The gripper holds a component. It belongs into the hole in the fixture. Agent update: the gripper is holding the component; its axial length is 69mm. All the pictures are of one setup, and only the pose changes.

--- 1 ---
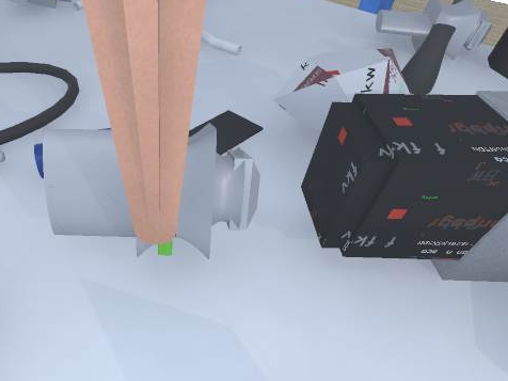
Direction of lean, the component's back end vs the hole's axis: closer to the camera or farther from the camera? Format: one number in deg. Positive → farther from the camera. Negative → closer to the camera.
0.0
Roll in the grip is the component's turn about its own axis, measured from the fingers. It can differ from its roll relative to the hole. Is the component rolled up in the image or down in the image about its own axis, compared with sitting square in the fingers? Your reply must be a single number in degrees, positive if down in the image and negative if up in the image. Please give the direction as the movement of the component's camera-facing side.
-27.7
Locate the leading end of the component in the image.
[255, 189]

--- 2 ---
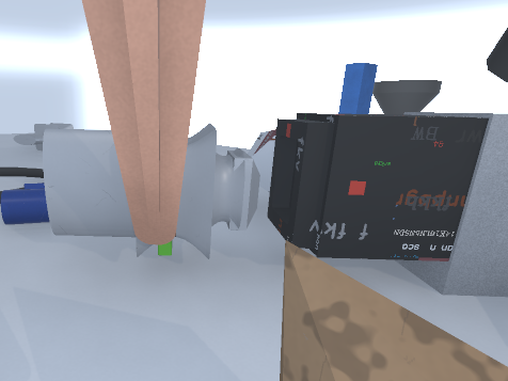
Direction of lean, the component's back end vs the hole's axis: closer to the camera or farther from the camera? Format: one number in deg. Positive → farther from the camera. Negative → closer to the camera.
0.0
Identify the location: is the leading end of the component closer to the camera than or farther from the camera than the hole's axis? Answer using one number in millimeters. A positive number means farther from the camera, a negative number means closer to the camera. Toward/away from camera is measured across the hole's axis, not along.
1
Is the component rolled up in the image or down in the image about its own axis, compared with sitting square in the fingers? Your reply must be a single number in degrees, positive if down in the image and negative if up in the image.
-28.2
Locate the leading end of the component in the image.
[255, 189]
